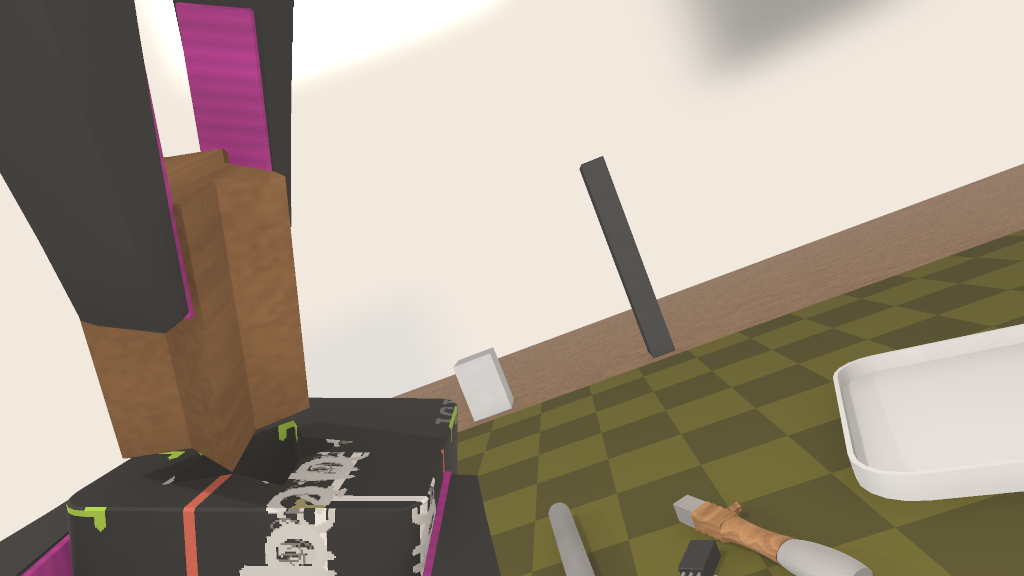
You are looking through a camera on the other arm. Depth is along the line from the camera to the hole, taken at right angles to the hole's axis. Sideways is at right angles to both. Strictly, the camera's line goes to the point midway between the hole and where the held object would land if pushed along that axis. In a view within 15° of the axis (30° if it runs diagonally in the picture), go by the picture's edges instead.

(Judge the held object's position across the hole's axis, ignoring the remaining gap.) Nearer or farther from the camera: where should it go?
nearer
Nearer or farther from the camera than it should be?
farther
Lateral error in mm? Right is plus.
-5.5 mm
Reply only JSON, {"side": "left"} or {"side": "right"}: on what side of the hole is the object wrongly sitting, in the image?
{"side": "left"}
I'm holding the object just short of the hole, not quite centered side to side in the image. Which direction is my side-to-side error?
Leftward.
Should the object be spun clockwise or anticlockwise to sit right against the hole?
anticlockwise
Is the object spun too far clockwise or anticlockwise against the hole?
clockwise
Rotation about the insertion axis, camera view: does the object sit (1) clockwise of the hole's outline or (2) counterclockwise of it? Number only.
1
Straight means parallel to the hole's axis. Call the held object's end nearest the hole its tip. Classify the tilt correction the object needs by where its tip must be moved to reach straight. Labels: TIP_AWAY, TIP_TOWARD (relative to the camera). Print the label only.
TIP_TOWARD
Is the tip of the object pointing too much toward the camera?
No
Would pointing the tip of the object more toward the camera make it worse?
No
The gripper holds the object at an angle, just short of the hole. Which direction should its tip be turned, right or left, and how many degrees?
Left, 5.1 degrees
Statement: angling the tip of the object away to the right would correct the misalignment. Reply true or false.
false
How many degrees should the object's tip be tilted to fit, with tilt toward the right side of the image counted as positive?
-5.1°
